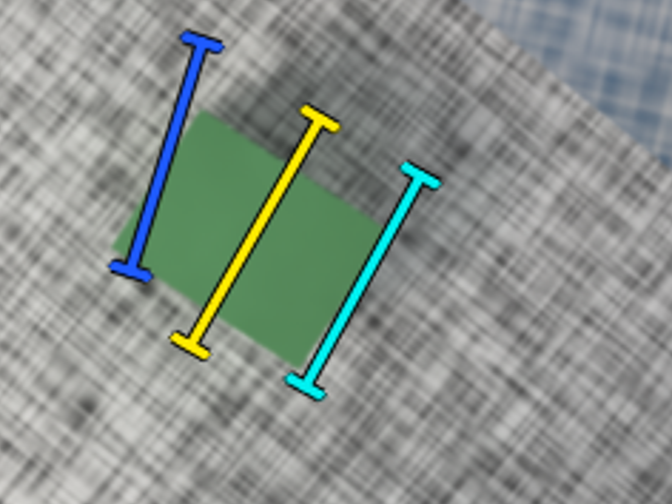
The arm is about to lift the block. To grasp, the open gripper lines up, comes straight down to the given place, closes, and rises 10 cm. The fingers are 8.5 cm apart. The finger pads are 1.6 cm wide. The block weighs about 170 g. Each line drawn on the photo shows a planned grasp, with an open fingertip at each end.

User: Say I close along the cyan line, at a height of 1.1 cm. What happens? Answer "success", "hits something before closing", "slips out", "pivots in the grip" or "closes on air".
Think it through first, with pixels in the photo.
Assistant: Open fingertips: (305, 386) and (420, 175)
Way in: clear.
The fingers overlap it by 3.7 cm from their tips.
They meet a corner or a slope.
That's too steep for friction to hold.
Answer: slips out
